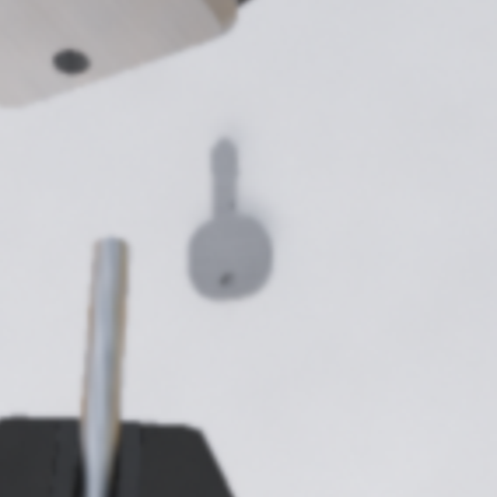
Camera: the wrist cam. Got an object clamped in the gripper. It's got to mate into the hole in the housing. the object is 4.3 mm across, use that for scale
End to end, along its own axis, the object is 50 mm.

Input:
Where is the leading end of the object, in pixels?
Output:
(112, 247)
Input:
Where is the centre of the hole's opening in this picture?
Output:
(71, 62)
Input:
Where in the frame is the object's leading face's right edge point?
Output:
(131, 249)
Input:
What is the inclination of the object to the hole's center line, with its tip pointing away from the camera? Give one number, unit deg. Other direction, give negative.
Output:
1
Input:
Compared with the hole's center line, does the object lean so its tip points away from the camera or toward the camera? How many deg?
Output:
Away, 1°
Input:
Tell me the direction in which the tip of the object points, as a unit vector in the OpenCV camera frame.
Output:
[0.00, -0.83, 0.55]
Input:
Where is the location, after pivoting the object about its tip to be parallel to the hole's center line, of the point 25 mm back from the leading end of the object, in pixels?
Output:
(98, 454)
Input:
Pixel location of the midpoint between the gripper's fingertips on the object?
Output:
(99, 435)
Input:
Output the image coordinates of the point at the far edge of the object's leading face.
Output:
(110, 258)
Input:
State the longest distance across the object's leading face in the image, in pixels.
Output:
38 px
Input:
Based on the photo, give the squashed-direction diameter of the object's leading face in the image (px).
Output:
22 px
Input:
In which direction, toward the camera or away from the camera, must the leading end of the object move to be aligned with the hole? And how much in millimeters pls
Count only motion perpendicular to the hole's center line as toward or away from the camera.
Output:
Toward, 0.1 mm
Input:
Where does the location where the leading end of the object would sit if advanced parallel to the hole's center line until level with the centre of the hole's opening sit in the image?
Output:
(123, 68)
